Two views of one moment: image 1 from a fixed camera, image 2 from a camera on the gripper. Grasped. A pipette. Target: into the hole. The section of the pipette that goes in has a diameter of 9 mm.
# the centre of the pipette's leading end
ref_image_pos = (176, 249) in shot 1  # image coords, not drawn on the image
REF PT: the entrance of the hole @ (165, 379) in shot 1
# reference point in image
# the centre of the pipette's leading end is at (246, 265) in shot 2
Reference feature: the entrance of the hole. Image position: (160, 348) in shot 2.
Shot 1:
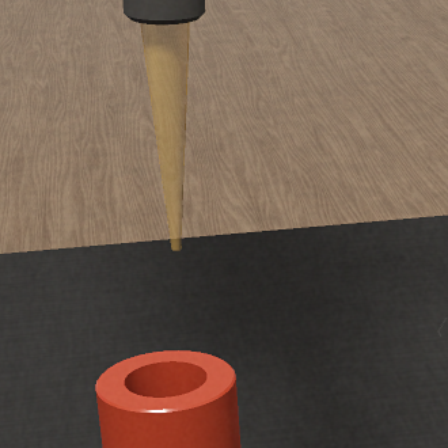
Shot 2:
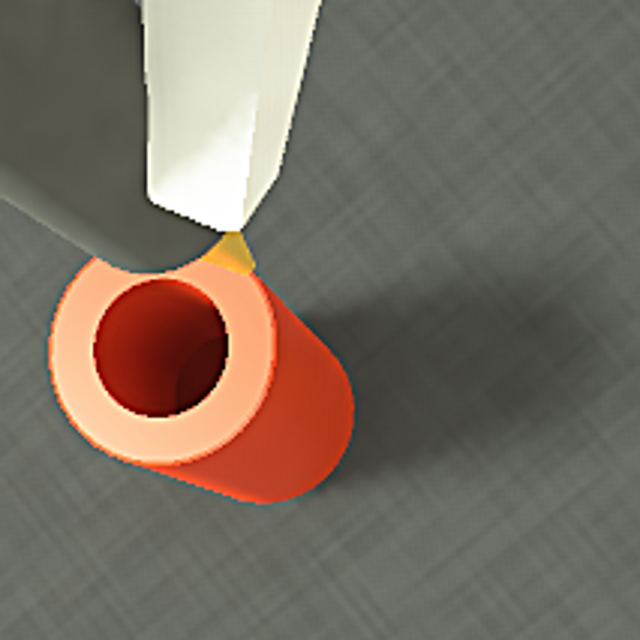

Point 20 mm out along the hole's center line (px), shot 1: (156, 281)
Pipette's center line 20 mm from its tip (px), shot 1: (171, 149)
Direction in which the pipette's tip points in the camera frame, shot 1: [-0.01, 0.90, 0.43]
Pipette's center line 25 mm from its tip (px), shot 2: (200, 224)
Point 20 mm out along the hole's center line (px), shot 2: (118, 321)
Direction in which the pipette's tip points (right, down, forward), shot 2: [0.25, -0.08, 0.96]
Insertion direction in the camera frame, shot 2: [0.27, -0.05, 0.96]
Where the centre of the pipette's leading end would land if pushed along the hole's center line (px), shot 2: (278, 299)
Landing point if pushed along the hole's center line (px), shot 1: (184, 347)

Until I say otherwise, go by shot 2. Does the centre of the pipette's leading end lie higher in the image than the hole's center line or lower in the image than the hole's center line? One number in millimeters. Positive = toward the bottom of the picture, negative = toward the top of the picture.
-5

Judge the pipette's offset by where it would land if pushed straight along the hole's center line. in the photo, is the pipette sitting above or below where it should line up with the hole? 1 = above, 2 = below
1

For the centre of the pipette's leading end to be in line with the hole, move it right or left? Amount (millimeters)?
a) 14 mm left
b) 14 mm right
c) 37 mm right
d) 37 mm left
a

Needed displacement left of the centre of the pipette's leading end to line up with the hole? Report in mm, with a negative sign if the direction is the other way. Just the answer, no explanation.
+14

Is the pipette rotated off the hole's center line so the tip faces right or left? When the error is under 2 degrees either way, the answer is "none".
none

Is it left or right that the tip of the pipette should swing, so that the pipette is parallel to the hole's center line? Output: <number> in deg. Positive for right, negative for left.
+1

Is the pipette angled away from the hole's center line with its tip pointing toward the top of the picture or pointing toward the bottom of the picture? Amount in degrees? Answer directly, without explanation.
2 degrees up

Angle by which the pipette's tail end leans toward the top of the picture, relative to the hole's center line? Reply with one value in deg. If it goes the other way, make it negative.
-2

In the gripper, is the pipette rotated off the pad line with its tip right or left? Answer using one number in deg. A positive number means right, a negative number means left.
-2
